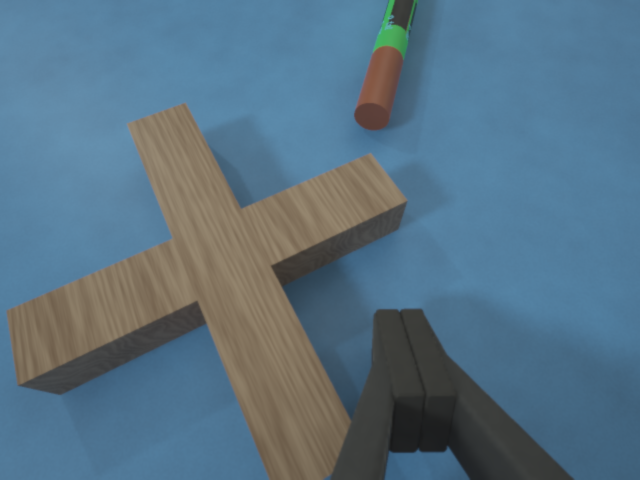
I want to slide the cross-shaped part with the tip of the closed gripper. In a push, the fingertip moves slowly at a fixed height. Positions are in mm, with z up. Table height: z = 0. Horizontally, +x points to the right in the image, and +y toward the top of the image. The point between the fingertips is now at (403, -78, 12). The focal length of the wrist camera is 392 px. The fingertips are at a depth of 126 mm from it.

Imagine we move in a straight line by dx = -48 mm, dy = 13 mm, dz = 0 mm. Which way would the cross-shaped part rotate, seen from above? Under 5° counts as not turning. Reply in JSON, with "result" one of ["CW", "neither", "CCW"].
{"result": "CW"}

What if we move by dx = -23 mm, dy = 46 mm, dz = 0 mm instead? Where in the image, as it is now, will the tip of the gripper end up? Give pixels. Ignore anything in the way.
(323, 213)

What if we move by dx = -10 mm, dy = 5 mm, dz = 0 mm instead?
(364, 318)
